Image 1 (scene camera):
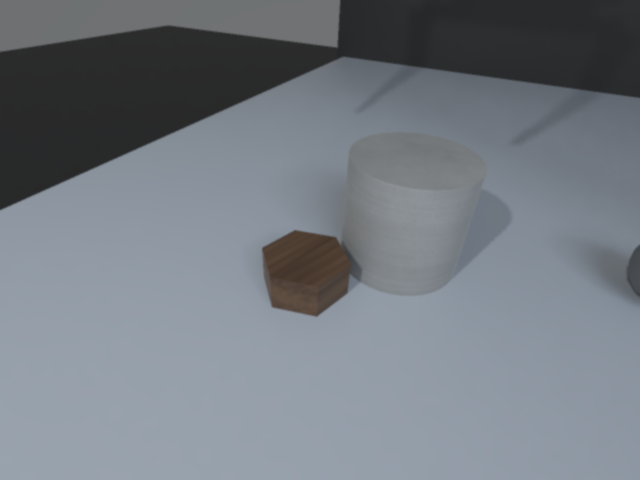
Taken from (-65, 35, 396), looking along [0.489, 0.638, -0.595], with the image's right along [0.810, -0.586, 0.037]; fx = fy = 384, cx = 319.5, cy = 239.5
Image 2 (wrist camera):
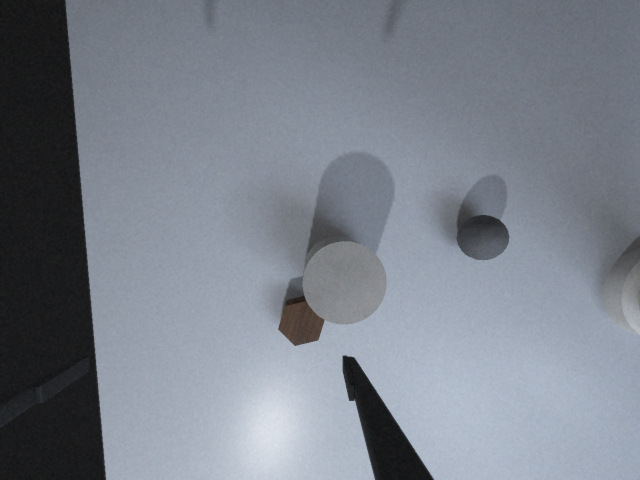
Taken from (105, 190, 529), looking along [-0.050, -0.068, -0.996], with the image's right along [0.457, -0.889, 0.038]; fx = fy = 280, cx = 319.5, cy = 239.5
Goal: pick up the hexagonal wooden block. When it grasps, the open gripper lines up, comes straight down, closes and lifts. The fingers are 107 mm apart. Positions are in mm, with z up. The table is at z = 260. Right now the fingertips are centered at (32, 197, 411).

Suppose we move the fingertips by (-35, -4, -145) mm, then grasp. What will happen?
A finger hits the hexagonal wooden block on the way in.

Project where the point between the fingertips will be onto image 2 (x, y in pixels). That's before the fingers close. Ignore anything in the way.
(255, 317)

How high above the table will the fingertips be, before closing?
6 mm

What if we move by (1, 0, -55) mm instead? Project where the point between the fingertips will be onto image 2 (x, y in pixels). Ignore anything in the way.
(247, 316)

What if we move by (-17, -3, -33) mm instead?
(228, 360)

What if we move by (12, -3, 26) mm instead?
(218, 374)

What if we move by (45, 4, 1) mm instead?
(256, 265)

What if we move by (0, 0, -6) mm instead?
(222, 355)

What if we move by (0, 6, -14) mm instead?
(217, 342)

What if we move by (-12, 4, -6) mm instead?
(203, 374)

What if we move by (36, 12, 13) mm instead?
(219, 282)
